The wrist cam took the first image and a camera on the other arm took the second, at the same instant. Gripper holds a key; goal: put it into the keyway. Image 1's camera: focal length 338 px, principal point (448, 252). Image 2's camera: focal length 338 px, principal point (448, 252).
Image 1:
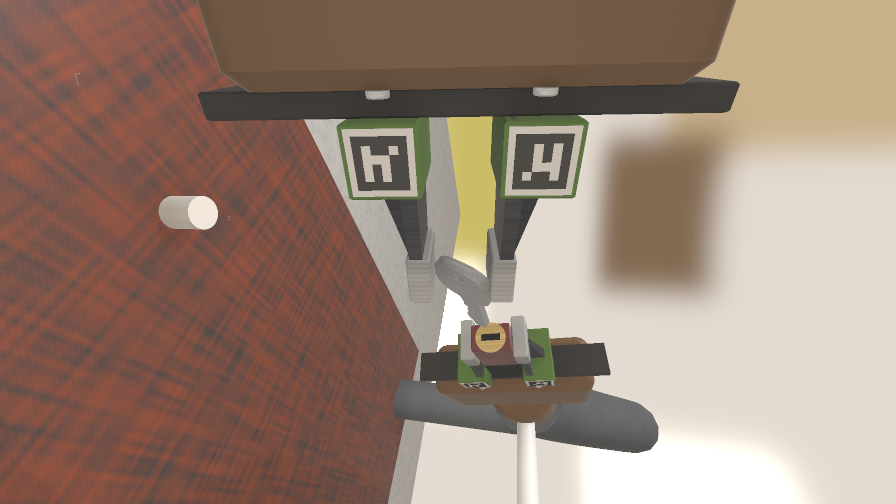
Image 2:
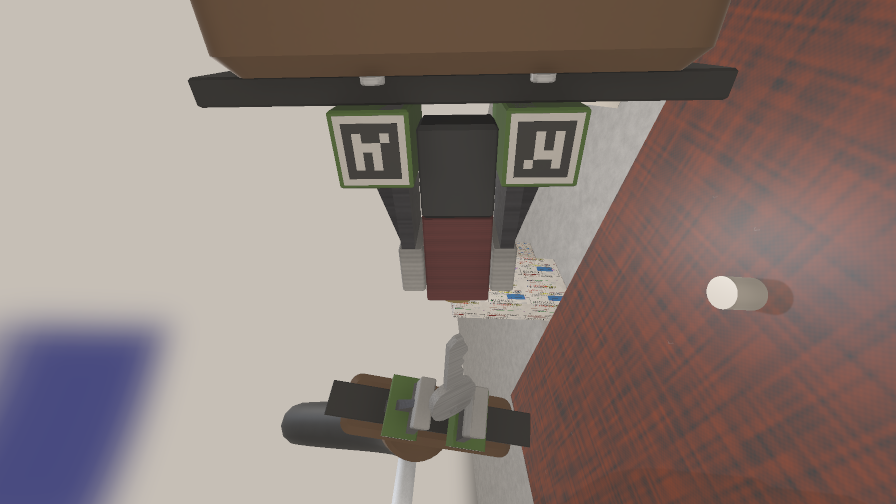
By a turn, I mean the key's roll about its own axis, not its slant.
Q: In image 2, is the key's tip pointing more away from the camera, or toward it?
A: toward
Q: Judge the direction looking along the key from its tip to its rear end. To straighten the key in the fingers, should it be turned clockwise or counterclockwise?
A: clockwise
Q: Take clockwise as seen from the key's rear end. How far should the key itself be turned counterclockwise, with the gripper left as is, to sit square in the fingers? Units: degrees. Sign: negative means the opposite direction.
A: +32
